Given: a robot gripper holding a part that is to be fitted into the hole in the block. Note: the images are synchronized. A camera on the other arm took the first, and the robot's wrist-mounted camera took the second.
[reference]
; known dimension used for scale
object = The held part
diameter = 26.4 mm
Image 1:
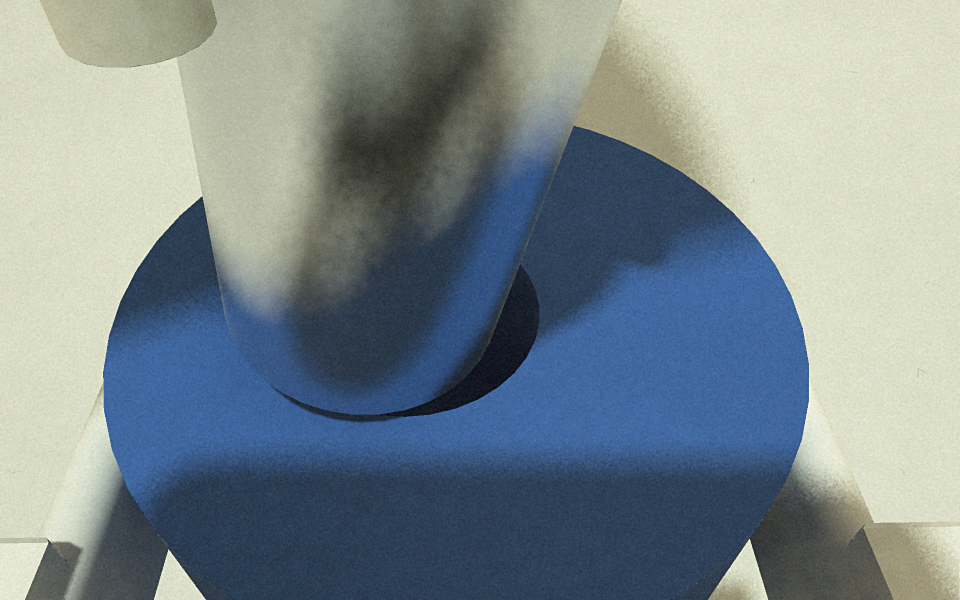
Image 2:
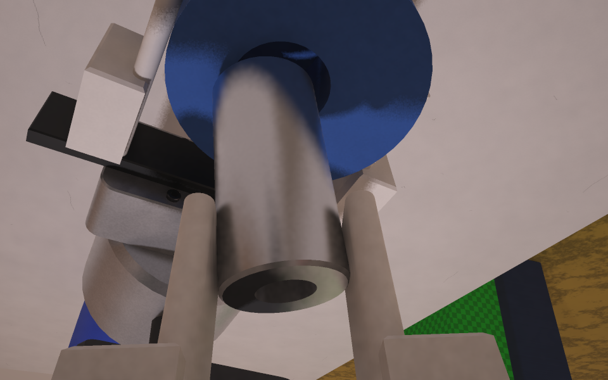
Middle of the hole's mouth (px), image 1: (411, 307)
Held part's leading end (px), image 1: (365, 291)
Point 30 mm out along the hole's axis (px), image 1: (388, 36)
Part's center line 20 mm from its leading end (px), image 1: (380, 141)
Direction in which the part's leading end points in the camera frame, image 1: [-0.19, 0.56, 0.81]
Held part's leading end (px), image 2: (263, 96)
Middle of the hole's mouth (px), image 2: (280, 88)
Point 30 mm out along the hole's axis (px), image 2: (282, 163)
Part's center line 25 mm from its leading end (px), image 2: (272, 174)
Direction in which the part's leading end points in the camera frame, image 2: [-0.13, -0.83, 0.54]
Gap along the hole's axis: 4.4 mm
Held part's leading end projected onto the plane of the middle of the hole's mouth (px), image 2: (263, 87)
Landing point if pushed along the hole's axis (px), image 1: (369, 321)

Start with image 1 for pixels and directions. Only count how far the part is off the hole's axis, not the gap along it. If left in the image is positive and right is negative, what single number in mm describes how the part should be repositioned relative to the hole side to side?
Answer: -4.4 mm

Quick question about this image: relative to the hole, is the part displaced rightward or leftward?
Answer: It's displaced leftward.

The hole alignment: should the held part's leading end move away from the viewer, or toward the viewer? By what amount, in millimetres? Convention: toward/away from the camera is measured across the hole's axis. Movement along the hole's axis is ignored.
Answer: 1.2 mm away

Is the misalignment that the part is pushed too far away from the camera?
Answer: No

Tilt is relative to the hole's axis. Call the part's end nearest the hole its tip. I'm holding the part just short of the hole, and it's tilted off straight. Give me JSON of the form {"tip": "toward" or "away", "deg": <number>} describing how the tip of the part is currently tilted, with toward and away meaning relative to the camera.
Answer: {"tip": "away", "deg": 9}

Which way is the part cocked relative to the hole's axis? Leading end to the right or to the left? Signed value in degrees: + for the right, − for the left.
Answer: -9

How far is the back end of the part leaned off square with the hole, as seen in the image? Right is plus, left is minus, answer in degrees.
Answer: 9°
